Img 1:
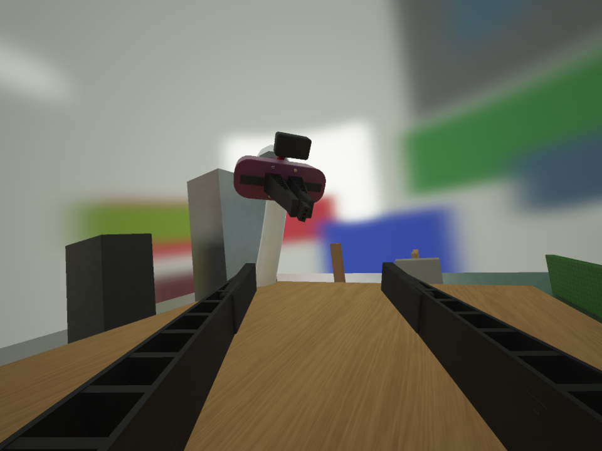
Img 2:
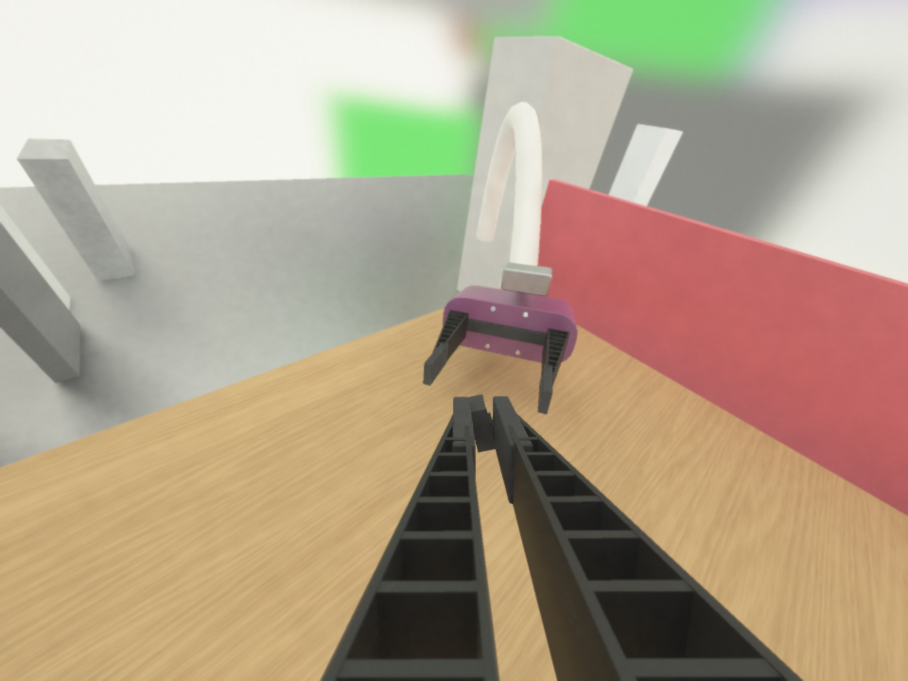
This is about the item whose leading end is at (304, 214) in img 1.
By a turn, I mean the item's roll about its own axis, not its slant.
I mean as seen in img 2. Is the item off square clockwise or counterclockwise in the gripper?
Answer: counterclockwise
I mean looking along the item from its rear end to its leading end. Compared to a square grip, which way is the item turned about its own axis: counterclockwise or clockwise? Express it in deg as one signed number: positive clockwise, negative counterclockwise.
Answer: -13
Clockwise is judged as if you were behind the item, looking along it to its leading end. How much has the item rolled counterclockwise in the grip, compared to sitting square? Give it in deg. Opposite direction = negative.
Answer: 13
